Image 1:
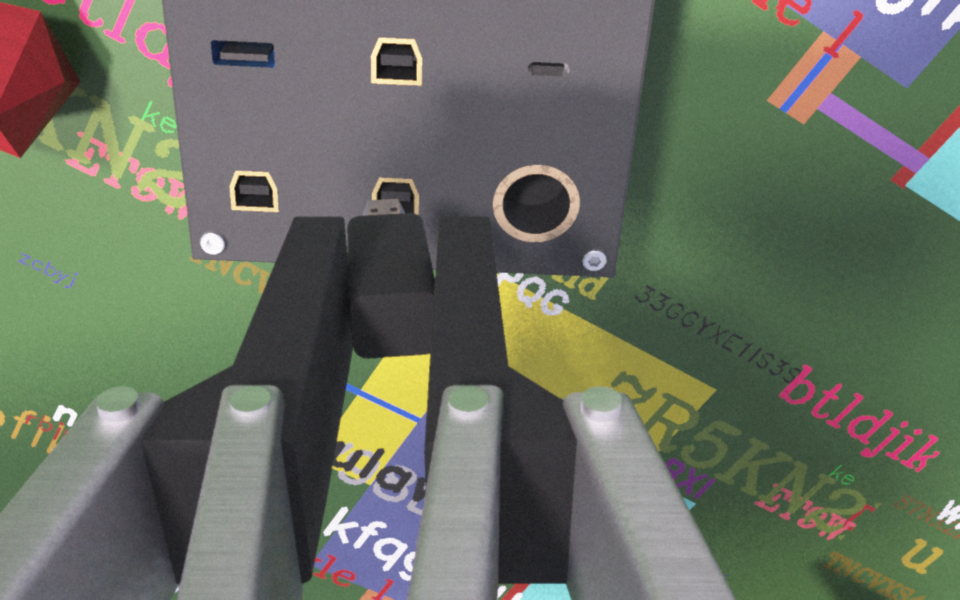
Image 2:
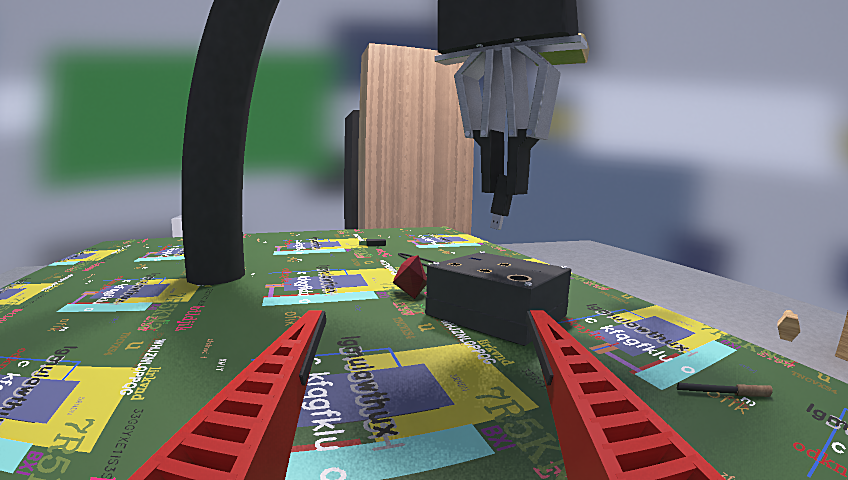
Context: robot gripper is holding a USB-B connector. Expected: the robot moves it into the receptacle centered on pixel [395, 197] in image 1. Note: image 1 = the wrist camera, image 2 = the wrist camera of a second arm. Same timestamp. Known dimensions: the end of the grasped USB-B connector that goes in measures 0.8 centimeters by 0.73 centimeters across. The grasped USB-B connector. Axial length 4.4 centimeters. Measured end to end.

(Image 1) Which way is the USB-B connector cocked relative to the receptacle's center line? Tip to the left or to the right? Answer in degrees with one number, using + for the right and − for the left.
-6
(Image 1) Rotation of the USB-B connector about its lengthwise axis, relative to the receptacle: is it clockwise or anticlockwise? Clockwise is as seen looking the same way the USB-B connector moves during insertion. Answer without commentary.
Anticlockwise
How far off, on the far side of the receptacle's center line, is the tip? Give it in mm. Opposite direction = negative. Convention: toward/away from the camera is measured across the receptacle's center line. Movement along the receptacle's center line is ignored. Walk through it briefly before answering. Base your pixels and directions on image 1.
Image 1: tip at (383, 217), receptacle at (395, 197)
Image 2: tip at (496, 228), receptacle at (485, 270)
Let g be the gap along the axis, d the offset away from image 1's camera, and s the offset to the right in image 1
s ≈ -1.7 mm
In image 1 it looks 4.0 mm out along the axis: 0.46 g + 0.89 d + 0.01 s = 4.0
In image 2 it looks 34.8 mm out along the axis: 0.97 g - 0.19 d - 0.16 s = 34.8
Solving: g = 33.1 mm, d = -12.6 mm
Answer: -12.6
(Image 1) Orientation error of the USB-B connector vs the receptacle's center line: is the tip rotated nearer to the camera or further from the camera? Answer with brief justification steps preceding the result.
If it were straight, the USB-B connector would be seen about 29° from end-on
It's seen about 21° from end-on
Its back end leans 29 - 21 = 8° nearer to the camera, so its tip points further from the camera
Answer: Further
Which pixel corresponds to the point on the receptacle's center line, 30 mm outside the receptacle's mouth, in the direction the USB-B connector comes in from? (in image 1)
(385, 268)
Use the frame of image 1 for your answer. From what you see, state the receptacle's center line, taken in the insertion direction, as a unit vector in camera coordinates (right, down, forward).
[0.00, -0.54, 0.84]
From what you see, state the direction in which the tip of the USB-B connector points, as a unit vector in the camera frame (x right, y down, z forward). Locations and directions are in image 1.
[-0.12, -0.43, 0.89]
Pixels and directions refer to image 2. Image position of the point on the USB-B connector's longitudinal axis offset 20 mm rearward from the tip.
(501, 205)
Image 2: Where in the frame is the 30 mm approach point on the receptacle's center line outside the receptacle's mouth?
(487, 234)
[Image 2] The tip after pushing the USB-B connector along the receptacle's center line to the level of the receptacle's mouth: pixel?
(493, 268)
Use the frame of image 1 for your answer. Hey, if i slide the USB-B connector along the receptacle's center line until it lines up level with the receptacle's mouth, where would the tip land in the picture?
(395, 143)
